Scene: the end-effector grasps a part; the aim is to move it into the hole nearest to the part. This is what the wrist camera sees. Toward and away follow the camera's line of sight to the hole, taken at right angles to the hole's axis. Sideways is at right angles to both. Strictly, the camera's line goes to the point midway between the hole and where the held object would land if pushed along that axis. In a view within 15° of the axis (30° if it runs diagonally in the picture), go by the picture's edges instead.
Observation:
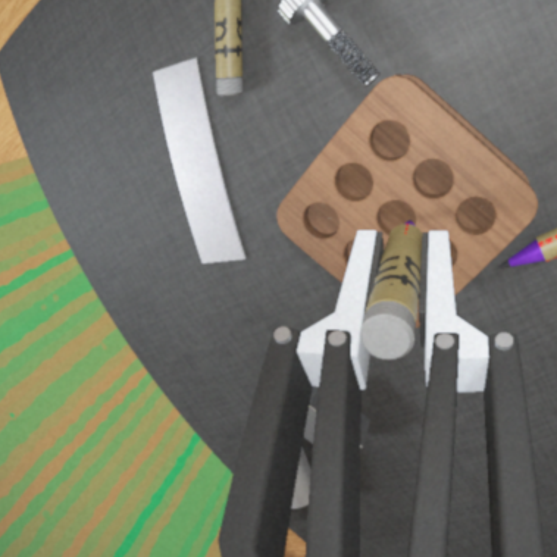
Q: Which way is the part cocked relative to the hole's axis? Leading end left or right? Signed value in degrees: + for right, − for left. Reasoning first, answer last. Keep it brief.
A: Leading end at (410, 221)
50 mm back along its center line: (399, 274)
If it were straight, that would be at (391, 275)
The difference has a component of 7.4 px right
At about 3.3 px/mm, that's 7.4 / 3.3 = 2.2 mm
Its back end leans asin(2.2 / 50) = 3° that way, so its leading end points left
=> -3
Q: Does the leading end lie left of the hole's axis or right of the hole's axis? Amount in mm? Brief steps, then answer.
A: Leading end at (410, 221), hole at (396, 219)
Gap along the axis ≈ 1.4 mm
Pushed straight in, it lands at (410, 219)
Its miss has a component of 13.7 px right
Scale that way ≈ 2.45 px/mm
Offset = 13.7 / 2.45 = 5.6 mm
=> right, 5.6 mm
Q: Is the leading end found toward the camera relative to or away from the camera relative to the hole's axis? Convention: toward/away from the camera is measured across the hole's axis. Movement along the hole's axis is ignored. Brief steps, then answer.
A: Leading end at (410, 221), hole at (396, 219)
Gap along the axis ≈ 1.4 mm
Pushed straight in, it lands at (410, 219)
Its miss has a component of 5.3 px toward the camera
Scale that way ≈ 2.28 px/mm
Offset = 5.3 / 2.28 = 2.3 mm
=> toward
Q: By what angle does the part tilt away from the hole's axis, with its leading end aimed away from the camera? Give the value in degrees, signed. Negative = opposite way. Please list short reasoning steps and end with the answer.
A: Leading end at (410, 221)
50 mm back along its center line: (399, 274)
If it were straight, that would be at (391, 275)
The difference has a component of 3.3 px toward the camera
At about 2.89 px/mm, that's 3.3 / 2.89 = 1.1 mm
Its back end leans asin(1.1 / 50) = 1° that way, so its leading end points away from the camera
=> 1
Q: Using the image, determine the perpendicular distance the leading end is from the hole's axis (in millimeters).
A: 6.0 mm
